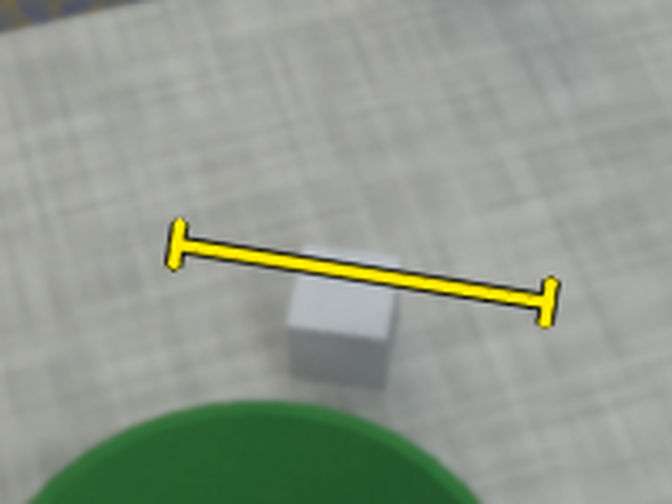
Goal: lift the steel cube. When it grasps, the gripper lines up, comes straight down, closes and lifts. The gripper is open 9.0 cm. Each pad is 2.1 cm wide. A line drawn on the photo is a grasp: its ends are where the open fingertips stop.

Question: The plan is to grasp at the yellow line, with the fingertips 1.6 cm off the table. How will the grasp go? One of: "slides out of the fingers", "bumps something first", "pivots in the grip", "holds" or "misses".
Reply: holds
